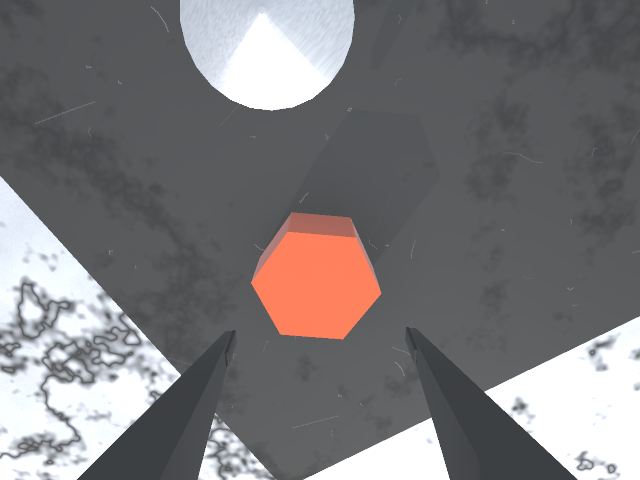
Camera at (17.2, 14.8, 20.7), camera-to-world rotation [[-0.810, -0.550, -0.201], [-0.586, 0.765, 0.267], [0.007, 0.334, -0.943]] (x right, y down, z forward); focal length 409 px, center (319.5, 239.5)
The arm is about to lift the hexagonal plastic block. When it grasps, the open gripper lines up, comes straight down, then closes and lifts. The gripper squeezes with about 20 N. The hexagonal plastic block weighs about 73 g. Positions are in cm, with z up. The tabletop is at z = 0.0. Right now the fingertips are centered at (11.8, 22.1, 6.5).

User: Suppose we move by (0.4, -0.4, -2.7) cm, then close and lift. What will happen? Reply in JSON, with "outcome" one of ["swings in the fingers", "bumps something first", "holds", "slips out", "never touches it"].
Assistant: {"outcome": "never touches it"}
